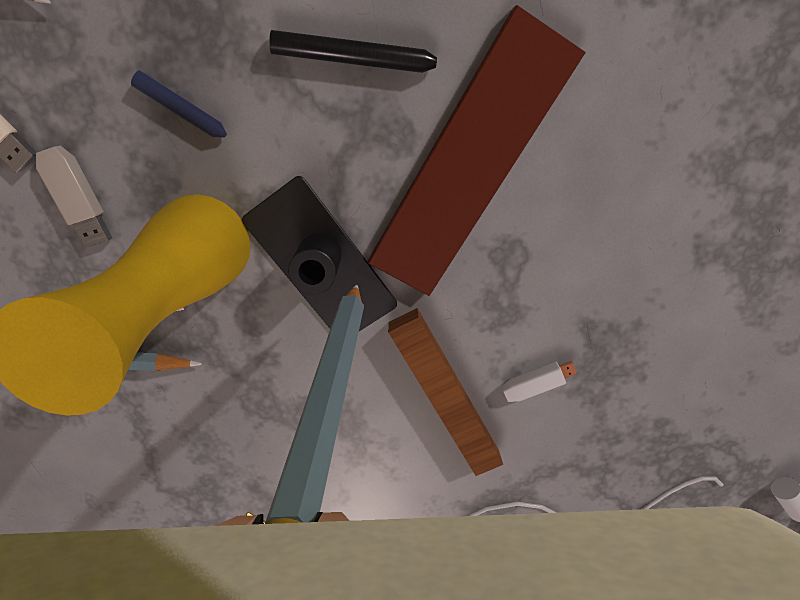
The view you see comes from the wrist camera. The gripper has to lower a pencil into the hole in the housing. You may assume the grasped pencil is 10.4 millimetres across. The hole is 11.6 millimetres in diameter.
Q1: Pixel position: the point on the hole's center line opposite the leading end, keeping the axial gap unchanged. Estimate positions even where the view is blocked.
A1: (309, 277)
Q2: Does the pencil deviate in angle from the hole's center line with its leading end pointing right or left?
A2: right
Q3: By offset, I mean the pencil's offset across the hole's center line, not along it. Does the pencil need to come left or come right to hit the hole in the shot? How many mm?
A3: Left, 19.9 mm
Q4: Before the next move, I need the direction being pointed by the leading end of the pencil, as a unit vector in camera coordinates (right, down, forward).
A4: [0.03, -0.38, 0.92]
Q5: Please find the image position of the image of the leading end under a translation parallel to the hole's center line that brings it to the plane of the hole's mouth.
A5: (357, 280)
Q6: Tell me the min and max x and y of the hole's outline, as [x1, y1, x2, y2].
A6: [298, 259, 325, 284]
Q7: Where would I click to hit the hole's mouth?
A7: (311, 272)
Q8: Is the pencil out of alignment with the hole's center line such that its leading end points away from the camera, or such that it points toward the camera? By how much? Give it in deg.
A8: toward, 0.7°
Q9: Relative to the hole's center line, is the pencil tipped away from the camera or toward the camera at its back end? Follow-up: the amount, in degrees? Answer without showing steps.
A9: away, 0.7°
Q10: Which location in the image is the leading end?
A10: (356, 286)
